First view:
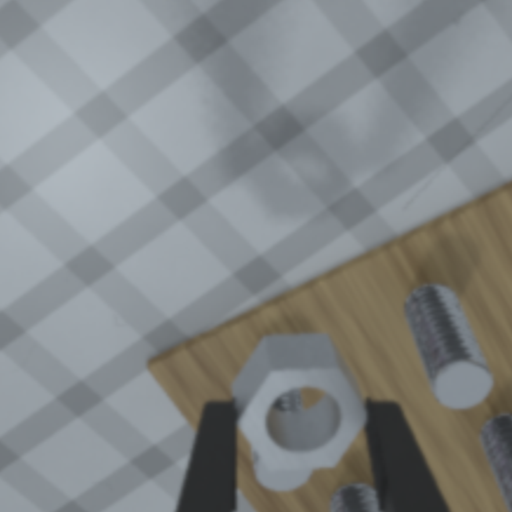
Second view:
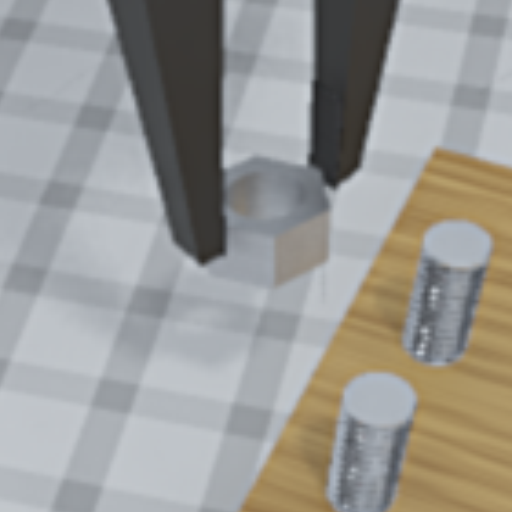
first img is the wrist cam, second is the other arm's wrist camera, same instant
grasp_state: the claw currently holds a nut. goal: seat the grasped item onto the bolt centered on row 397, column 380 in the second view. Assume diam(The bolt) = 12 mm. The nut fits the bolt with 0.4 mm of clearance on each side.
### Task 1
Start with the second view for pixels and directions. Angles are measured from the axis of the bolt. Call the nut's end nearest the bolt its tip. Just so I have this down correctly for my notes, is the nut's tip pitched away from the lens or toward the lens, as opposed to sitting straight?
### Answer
Toward

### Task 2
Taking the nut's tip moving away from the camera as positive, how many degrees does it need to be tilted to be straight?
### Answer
5°

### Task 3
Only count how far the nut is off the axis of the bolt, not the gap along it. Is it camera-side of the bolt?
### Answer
No.

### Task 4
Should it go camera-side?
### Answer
Yes.
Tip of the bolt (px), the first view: (284, 470)
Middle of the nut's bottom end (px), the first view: (294, 381)
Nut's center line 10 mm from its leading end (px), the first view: (303, 419)
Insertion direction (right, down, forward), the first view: [-0.07, -0.37, 0.93]
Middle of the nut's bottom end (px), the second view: (263, 248)
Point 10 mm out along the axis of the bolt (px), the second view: (389, 352)
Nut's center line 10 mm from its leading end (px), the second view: (264, 196)
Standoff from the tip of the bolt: 8.9 mm
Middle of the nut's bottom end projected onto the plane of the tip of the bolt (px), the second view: (259, 290)
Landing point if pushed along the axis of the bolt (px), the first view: (287, 346)

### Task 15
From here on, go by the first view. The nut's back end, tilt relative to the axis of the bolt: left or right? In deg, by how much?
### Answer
2° right

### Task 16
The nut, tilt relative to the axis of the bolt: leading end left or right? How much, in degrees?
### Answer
2° left
